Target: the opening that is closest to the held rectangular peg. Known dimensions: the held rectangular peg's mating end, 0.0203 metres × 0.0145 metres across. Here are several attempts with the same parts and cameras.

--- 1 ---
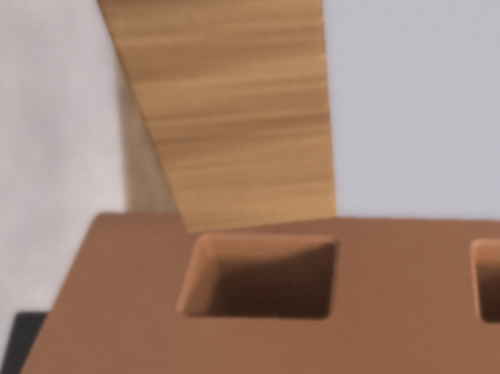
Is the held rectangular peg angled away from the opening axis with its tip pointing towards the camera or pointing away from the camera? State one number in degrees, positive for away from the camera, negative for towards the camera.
-0.6

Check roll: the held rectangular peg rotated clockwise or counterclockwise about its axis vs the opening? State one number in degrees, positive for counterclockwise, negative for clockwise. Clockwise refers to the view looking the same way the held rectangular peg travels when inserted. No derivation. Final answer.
11.4

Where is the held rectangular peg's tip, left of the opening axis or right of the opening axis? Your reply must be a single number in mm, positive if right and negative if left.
2.5
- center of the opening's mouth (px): (261, 274)

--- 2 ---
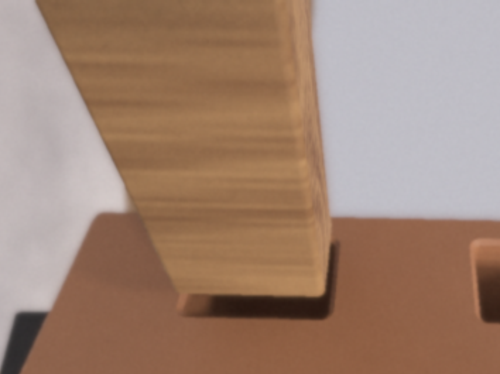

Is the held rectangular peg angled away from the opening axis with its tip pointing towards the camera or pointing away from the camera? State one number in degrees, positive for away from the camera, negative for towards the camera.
0.0

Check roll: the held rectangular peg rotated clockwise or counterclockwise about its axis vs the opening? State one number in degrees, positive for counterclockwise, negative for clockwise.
0.0

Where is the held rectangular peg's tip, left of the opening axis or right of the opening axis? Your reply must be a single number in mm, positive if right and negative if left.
0.0
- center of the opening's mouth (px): (261, 274)

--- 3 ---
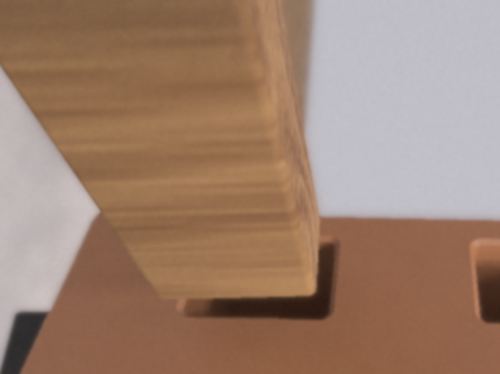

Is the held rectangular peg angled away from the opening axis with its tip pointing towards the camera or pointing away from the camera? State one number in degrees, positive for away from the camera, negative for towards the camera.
4.1

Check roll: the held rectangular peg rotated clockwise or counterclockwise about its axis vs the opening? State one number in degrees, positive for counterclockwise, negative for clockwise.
2.1

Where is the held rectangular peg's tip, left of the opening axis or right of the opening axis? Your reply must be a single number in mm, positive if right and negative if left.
-1.7
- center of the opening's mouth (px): (261, 274)

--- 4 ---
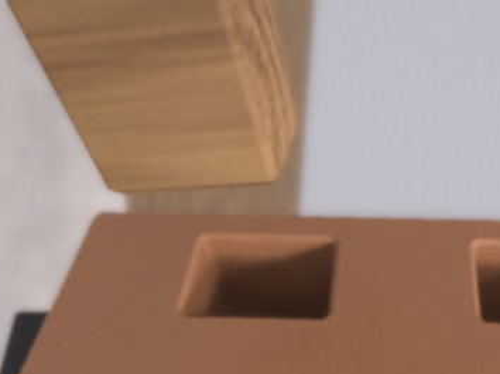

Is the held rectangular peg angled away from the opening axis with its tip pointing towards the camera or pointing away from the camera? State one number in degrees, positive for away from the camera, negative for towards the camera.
-10.9

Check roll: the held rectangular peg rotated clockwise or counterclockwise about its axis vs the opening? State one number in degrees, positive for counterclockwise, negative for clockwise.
-2.4

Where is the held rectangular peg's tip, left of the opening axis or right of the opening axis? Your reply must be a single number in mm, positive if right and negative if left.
-2.3
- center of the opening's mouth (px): (261, 274)

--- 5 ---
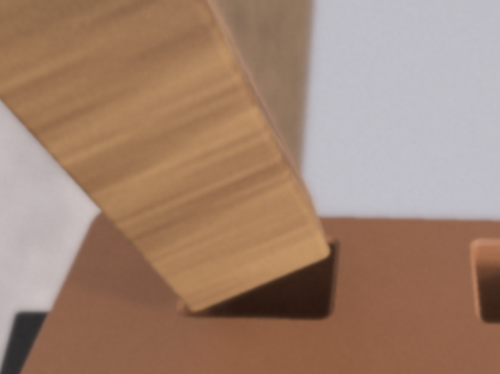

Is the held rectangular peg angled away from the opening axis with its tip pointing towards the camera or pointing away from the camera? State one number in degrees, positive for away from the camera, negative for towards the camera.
-5.9

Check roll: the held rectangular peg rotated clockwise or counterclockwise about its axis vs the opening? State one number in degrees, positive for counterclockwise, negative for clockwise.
17.8

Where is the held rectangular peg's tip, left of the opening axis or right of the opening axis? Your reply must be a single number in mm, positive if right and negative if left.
0.1
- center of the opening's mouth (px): (261, 274)

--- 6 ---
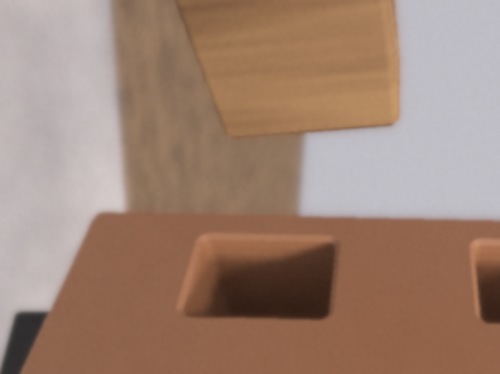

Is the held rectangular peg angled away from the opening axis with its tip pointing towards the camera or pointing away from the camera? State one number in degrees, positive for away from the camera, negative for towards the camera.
-3.2

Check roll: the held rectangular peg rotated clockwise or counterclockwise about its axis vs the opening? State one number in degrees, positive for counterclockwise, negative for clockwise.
0.0

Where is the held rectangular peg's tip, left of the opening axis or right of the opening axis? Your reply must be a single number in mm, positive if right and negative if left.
11.3
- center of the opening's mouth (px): (261, 274)

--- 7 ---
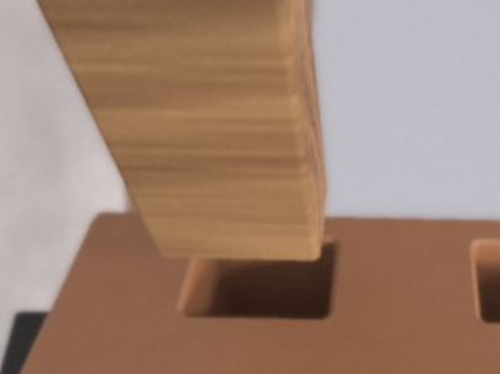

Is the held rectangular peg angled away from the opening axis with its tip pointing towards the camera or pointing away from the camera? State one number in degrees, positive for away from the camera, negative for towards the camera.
0.0

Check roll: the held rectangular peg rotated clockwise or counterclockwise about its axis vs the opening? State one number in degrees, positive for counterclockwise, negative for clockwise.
0.0

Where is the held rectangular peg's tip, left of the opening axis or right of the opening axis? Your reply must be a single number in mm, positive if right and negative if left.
0.1
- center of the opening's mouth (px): (261, 274)
